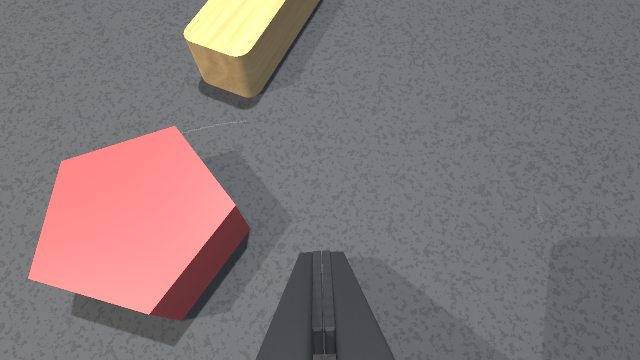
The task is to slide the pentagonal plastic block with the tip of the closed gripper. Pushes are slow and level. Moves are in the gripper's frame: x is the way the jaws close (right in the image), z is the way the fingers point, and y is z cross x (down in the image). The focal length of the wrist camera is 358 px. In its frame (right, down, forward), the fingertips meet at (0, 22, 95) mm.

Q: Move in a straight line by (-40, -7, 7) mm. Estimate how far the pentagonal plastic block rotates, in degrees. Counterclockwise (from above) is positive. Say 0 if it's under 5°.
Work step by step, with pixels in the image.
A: The push goes from (321, 260) to (176, 227).
In the image, it goes mostly left.
The center of mass is at (148, 223). Projected to the push's height, it's at (142, 219).
The push's line passes through the center of mass.
Pushing left, through the center of mass, slides it with almost no turn.
Answer: 0

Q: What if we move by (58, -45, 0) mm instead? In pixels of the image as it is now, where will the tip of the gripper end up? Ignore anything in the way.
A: (576, 80)

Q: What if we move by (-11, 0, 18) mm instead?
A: (285, 229)
